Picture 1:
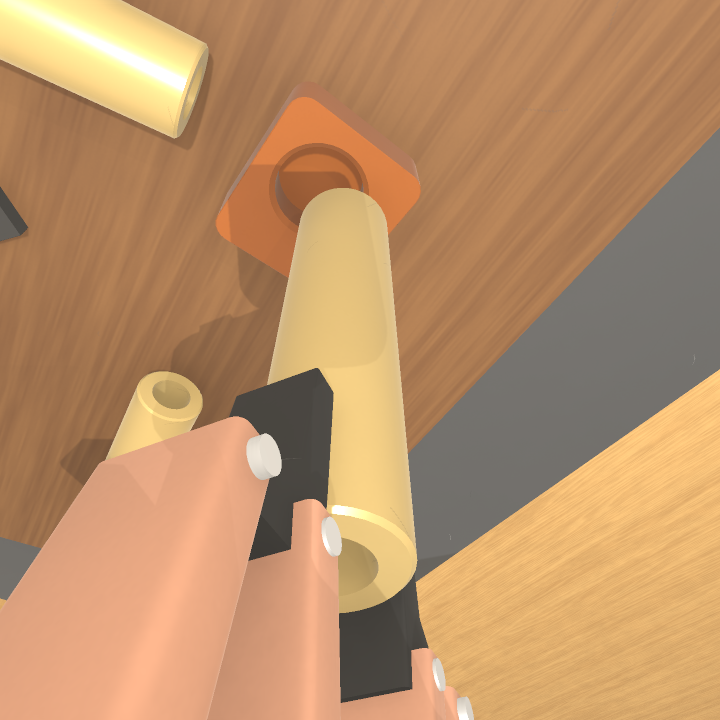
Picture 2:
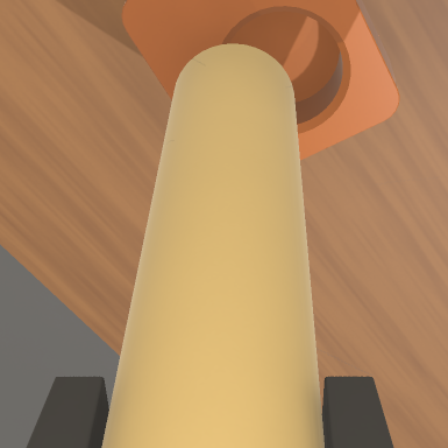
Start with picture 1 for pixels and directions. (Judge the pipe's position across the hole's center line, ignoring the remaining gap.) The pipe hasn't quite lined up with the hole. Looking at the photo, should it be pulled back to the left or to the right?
It should be pulled back to the left.
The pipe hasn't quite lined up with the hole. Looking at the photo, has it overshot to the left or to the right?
It has overshot to the right.
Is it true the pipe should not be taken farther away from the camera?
Yes
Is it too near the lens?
No
